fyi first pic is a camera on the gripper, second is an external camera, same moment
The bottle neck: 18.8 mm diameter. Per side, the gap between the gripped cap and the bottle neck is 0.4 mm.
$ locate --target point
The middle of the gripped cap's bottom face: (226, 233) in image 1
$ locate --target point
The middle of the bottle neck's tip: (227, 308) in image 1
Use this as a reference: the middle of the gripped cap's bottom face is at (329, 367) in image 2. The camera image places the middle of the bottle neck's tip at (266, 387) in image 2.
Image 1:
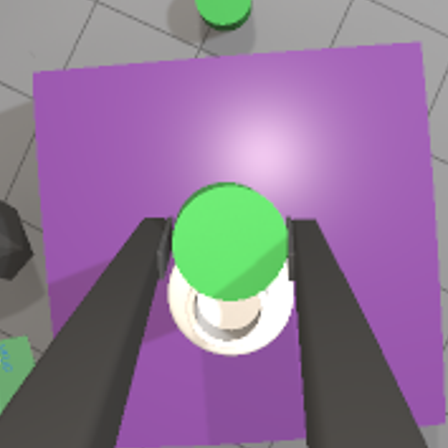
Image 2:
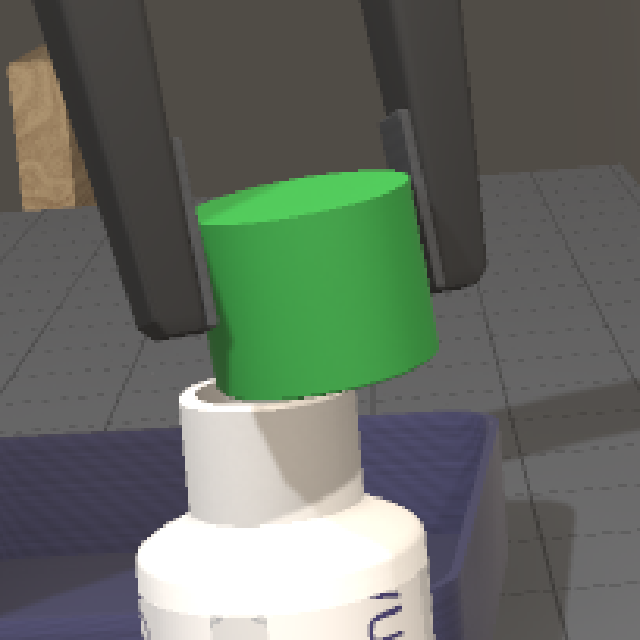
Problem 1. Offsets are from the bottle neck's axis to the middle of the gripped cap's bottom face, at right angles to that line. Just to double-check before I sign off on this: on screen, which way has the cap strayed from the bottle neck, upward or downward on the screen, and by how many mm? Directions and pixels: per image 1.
Upward, 18 mm
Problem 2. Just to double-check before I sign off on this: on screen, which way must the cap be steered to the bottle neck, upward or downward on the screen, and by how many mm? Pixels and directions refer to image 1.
Downward, 18 mm
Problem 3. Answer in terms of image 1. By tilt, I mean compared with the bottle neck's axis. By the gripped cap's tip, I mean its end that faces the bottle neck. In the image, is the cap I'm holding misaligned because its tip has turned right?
No
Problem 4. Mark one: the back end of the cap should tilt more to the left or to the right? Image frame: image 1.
left
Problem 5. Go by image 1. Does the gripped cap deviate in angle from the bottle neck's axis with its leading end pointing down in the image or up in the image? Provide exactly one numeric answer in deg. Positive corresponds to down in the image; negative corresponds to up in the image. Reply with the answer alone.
-1
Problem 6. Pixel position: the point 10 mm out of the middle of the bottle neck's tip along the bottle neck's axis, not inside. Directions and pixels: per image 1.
(225, 317)
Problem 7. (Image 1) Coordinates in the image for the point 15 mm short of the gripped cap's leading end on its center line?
(229, 242)
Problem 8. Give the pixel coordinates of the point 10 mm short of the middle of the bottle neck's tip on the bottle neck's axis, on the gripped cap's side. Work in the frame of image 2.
(258, 297)
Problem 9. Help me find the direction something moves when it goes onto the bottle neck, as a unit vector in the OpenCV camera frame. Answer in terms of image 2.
[0.07, 0.98, 0.17]
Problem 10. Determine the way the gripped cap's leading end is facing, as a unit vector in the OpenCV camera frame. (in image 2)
[0.16, 0.97, 0.20]
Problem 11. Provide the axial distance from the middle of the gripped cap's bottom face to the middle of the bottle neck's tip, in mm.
5 mm
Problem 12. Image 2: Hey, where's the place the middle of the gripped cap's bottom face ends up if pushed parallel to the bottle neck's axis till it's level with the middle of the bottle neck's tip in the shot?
(333, 416)
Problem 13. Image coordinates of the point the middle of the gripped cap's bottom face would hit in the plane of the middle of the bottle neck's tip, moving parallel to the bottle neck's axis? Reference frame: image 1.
(227, 231)
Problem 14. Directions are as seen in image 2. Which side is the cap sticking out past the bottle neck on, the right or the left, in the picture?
right
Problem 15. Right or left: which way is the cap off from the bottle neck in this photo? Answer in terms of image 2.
It's off to the right.
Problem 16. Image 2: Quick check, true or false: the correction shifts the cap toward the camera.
False
